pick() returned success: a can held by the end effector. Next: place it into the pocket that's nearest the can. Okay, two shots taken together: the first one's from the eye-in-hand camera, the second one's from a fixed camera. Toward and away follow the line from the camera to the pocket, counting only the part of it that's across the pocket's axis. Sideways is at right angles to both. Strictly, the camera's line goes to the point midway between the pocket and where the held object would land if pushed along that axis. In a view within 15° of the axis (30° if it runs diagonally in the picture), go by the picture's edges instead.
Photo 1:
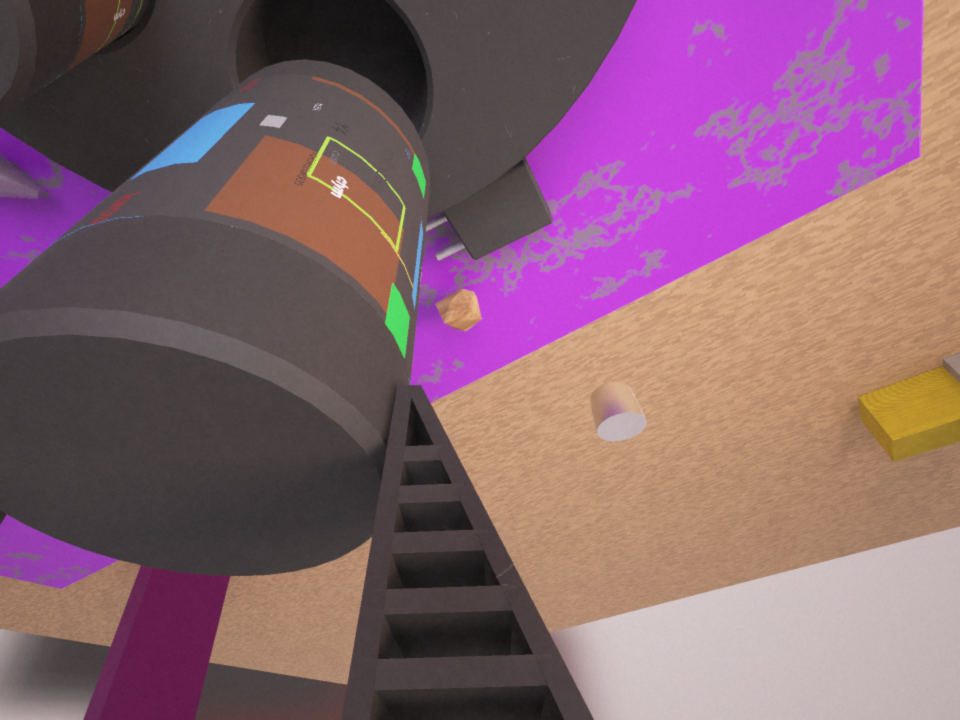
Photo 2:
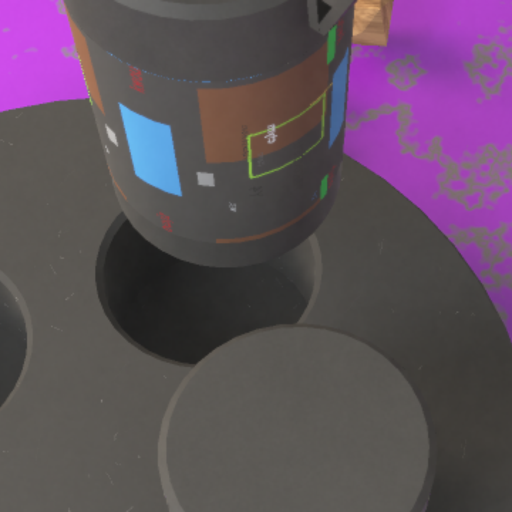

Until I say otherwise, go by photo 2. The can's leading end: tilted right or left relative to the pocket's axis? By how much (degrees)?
0°

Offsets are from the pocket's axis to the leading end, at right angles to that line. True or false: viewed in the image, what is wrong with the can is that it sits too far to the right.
True

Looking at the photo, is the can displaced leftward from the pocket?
No

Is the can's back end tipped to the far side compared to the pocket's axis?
no

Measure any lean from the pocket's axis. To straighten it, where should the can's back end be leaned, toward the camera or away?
It should be leaned away from the camera.

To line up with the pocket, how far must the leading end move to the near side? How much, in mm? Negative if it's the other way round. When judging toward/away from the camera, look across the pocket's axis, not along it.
+7.6

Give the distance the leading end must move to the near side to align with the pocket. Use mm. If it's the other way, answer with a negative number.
+7.6
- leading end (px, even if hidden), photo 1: (327, 174)
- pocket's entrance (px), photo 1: (334, 90)
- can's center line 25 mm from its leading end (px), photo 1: (309, 213)
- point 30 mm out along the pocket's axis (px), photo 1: (323, 125)
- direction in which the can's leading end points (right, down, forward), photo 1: [-0.01, -0.68, 0.73]
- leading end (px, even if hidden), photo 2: (228, 168)
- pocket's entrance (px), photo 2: (209, 266)
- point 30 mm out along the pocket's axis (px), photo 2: (201, 211)
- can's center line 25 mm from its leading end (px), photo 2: (223, 118)
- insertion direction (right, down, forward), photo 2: [-0.05, 0.46, 0.89]
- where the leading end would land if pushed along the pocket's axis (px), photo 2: (235, 242)
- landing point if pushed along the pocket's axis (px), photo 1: (340, 124)

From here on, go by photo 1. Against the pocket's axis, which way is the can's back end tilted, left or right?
left

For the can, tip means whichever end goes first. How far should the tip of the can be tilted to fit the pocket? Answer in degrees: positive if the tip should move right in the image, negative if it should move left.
-5°

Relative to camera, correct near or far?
Near
